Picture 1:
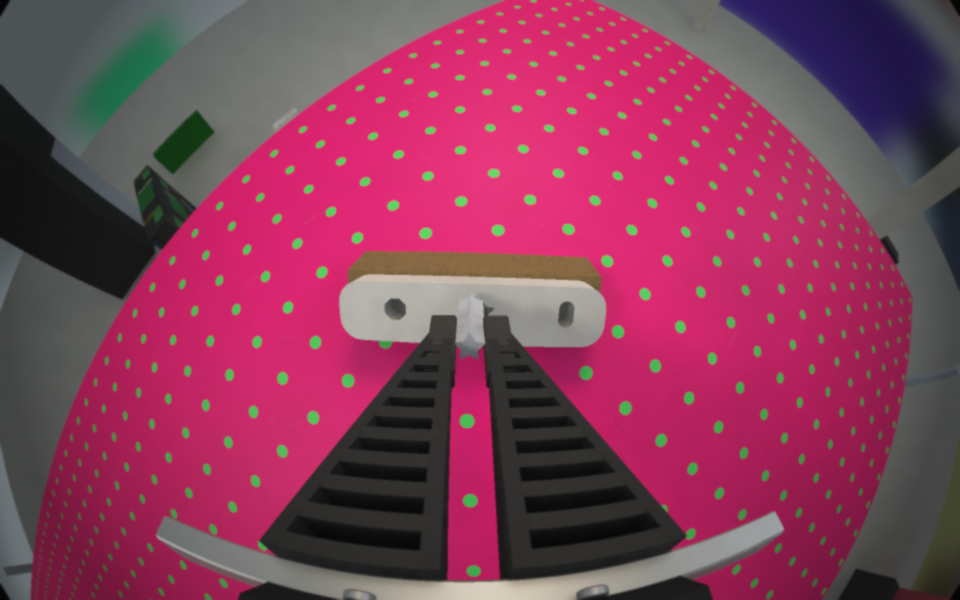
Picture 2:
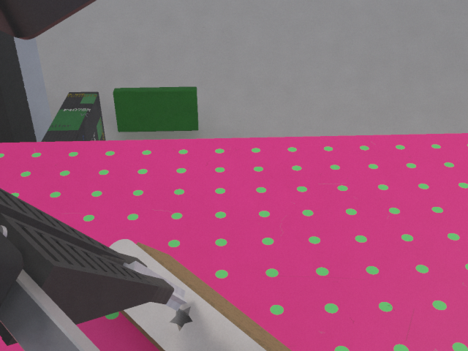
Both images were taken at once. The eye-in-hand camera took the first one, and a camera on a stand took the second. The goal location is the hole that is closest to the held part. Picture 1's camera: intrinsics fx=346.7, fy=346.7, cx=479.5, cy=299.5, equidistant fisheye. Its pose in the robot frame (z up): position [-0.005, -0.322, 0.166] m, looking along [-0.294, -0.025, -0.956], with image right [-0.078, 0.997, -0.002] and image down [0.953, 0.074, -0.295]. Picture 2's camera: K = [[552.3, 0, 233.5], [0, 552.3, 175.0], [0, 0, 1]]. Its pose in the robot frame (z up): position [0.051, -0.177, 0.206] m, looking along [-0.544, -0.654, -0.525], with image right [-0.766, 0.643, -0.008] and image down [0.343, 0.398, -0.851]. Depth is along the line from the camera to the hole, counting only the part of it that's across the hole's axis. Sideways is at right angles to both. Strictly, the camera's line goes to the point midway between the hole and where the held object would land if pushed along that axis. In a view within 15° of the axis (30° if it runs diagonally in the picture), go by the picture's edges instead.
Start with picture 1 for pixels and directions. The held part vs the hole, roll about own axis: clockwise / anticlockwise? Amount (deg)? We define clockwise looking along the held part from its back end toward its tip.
0°

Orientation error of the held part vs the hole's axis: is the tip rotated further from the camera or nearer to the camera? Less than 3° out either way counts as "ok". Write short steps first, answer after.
If it were straight, the held part would be seen about 15° from end-on
It's seen about 20° from end-on
Its back end leans 20 - 15 = 5° further from the camera, so its tip points nearer to the camera
Answer: nearer

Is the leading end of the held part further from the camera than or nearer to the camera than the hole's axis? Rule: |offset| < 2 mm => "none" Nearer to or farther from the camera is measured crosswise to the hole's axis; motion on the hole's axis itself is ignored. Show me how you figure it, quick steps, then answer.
Picture 1: tip at (471,303), hole at (480,312)
Picture 2: tip at (178,300), hole at (181,317)
Let g be the gap along the axis, d the offset away from picture 1's camera, and s the offset to the right in picture 1
s ≈ -4.2 mm
In picture 1 it looks -3.3 mm out along the axis: 0.28 g + 0.96 d + 0.05 s = -3.3
In picture 2 it looks 5.6 mm out along the axis: 0.57 g + 0.12 d - 0.81 s = 5.6
Solving: g = 4.8 mm, d = -4.6 mm
Answer: nearer

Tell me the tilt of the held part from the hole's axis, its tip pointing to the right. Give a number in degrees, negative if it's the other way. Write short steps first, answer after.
Tip at (471,303)
30 mm back along its center line: (469,335)
If it were straight, that would be at (467,327)
The difference has a component of 3.5 px to the right
At about 3.13 px/mm, that's 3.5 / 3.13 = 1.1 mm
Its back end leans asin(1.1 / 30) = 2° that way, so its tip points to the left
Answer: -2

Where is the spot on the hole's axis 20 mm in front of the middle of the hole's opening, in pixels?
(479,327)

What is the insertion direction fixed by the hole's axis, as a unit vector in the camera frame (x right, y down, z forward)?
[0.02, -0.24, 0.97]

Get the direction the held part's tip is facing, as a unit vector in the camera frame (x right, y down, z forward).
[-0.01, -0.33, 0.94]

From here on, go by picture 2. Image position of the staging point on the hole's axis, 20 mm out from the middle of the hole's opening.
(159,300)

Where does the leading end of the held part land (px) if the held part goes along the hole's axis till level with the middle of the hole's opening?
(183,304)

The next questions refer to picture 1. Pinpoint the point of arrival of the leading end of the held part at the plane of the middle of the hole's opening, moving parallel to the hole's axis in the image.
(471,300)
